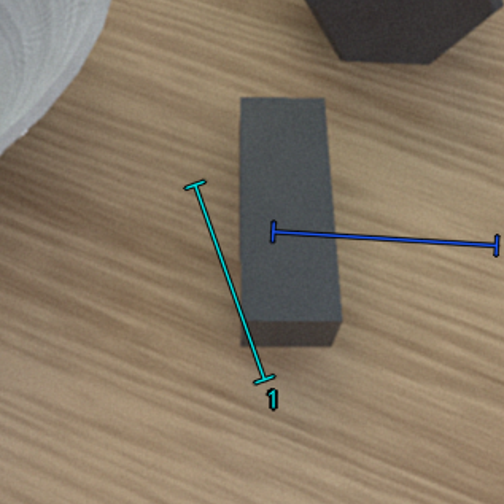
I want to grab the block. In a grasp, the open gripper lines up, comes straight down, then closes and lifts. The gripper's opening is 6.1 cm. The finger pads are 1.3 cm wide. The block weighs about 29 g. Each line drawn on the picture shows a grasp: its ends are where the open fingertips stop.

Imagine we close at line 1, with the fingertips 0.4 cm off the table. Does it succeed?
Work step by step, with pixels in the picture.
Open fingertips: (195, 184) and (264, 379)
Way in: clear.
The fingers overlap it by 1.5 cm from their tips.
They only catch its edge, so the first finger pushes it aside.
Answer: No
